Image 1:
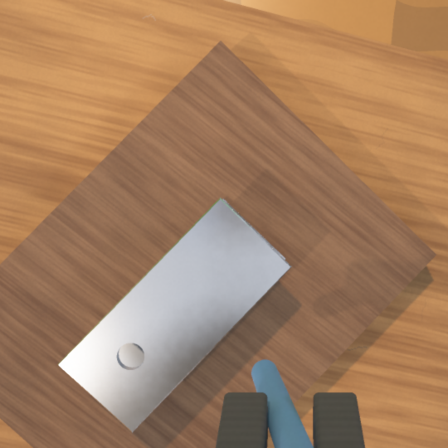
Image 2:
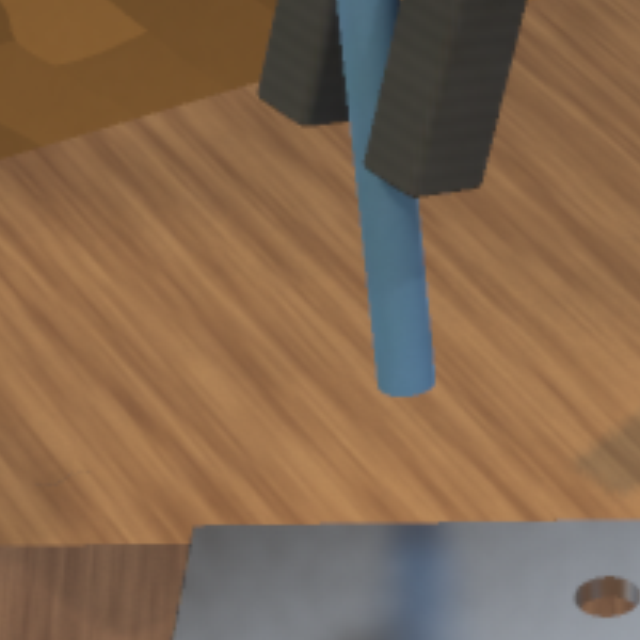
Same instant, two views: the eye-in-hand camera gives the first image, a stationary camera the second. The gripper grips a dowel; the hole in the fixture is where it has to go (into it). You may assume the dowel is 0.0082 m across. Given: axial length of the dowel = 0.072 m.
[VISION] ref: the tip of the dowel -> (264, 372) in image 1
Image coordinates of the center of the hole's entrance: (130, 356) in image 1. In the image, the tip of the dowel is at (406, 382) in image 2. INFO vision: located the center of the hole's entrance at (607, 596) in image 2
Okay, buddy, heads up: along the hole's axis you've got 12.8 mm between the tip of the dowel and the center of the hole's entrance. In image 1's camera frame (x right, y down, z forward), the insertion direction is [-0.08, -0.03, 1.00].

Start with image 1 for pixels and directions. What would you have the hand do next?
Tilt the dowel's back end 5° left and 3° up in the image, pivoting on its tip. Shift the dowel 43.5 mm left and 2.7 mm up in the image. Then slide it straight in.
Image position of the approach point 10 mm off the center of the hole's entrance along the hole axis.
(124, 364)
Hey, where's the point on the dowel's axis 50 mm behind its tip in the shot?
(290, 440)
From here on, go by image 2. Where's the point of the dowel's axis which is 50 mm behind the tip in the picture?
(373, 51)
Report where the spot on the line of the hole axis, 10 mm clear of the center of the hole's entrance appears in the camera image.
(605, 536)
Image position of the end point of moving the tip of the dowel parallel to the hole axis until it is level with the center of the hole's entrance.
(412, 458)
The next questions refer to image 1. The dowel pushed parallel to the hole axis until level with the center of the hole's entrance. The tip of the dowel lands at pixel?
(263, 361)
